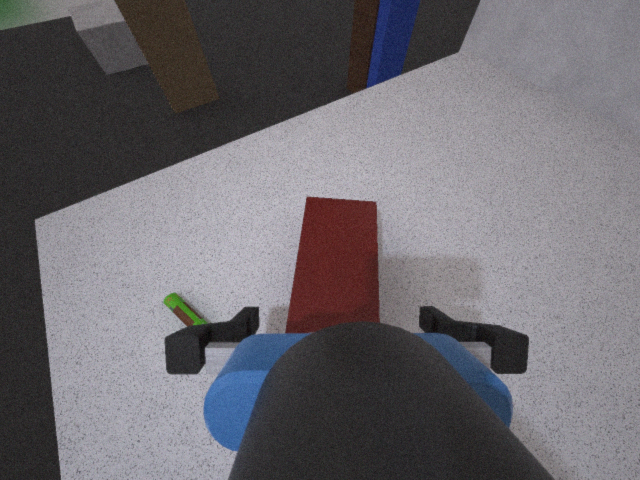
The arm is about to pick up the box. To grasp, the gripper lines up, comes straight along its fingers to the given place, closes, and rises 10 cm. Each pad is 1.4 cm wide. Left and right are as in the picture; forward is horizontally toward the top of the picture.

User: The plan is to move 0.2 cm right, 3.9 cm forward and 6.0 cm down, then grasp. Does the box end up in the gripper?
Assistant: Yes

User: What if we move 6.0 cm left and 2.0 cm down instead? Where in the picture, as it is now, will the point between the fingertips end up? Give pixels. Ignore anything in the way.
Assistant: (257, 322)

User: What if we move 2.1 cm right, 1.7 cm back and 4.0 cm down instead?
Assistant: (363, 350)

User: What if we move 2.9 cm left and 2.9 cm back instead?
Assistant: (295, 363)

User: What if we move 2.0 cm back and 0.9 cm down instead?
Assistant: (339, 350)

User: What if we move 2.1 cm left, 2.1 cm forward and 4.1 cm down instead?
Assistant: (310, 302)

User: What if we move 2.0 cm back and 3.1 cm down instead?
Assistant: (337, 352)

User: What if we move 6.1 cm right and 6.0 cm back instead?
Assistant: (451, 424)
